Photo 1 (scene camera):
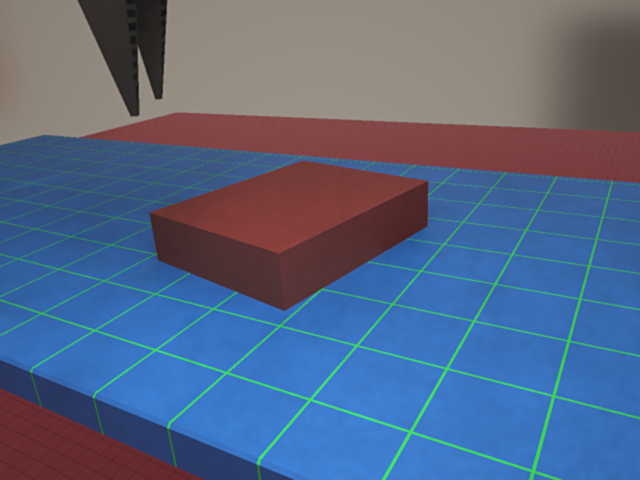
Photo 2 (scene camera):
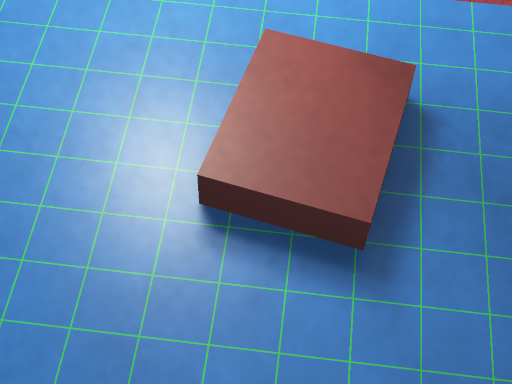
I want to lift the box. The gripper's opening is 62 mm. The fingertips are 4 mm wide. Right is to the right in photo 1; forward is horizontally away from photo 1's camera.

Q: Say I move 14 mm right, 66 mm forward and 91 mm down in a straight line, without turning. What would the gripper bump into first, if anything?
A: Nothing
